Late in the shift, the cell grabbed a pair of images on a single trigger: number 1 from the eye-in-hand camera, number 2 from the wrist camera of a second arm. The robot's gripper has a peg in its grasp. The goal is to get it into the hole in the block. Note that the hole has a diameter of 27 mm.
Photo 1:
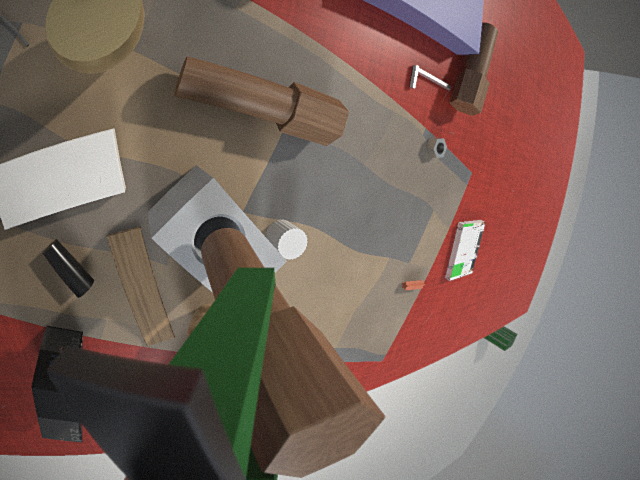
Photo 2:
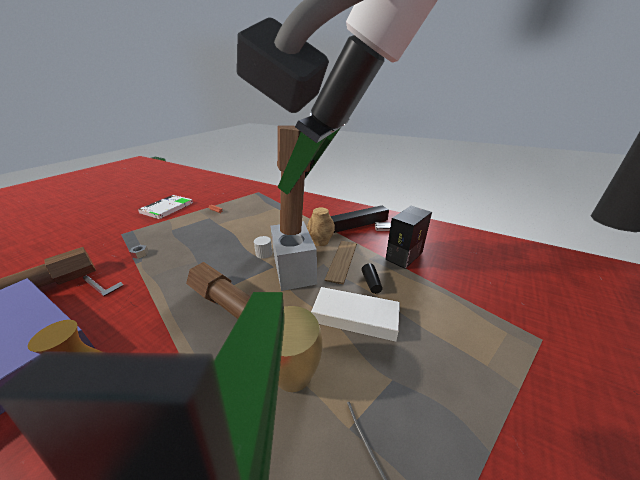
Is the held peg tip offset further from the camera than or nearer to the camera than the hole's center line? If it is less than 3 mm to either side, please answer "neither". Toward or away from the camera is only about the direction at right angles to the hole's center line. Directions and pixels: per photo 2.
neither
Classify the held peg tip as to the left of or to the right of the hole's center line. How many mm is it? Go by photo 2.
Right, 0.1 mm
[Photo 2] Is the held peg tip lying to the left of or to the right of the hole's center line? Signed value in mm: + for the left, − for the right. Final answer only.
-0.1
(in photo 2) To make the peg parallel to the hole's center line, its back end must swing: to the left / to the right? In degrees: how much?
Left, 6°
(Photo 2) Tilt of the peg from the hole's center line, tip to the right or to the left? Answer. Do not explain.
Left
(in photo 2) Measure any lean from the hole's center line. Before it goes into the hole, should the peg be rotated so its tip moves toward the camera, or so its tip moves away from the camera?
It should be rotated so its tip moves away from the camera.
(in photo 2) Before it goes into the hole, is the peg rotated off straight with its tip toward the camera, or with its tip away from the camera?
It's rotated with its tip toward the camera.
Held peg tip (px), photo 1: [225, 250]
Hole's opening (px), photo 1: [219, 241]
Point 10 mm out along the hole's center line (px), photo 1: [223, 248]
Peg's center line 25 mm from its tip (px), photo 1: [237, 276]
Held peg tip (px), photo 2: [290, 229]
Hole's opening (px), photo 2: [291, 239]
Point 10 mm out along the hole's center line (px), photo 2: [290, 232]
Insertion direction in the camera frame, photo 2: [0.02, 0.85, 0.53]
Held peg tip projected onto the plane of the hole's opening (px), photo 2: [291, 239]
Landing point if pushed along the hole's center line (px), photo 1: [219, 242]
